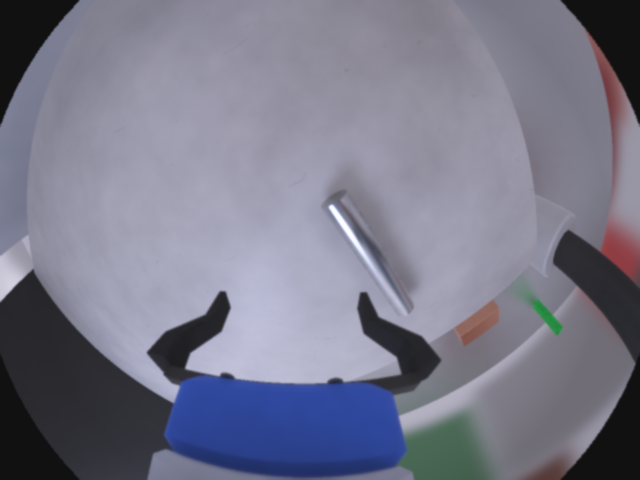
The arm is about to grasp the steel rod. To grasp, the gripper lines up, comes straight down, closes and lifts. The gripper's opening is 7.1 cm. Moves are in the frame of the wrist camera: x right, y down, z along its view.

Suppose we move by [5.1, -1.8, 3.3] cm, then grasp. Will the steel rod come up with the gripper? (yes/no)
yes

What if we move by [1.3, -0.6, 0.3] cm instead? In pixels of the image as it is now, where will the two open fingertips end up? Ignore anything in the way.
[252, 289] and [381, 288]

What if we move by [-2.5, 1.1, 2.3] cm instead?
[210, 304] and [312, 308]

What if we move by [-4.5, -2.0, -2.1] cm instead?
[142, 264] and [262, 270]

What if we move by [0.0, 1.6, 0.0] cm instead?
[231, 327] and [357, 328]
